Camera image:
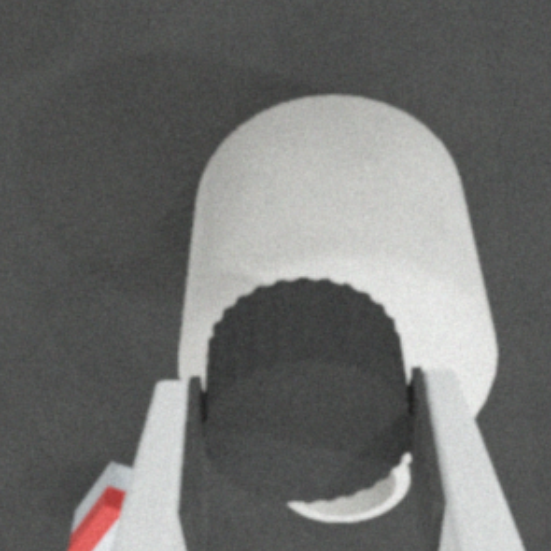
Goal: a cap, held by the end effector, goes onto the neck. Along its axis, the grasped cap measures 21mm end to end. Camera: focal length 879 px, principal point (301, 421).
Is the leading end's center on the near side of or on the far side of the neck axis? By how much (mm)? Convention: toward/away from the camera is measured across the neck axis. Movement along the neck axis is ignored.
near side, 44.2 mm
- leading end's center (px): (304, 354)
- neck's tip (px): (343, 485)
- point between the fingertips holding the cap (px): (307, 402)
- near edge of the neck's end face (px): (342, 445)
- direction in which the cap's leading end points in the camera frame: [-0.03, -0.73, 0.68]
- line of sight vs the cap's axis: 43°
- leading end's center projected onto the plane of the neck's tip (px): (304, 346)
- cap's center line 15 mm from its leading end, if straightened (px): (305, 414)
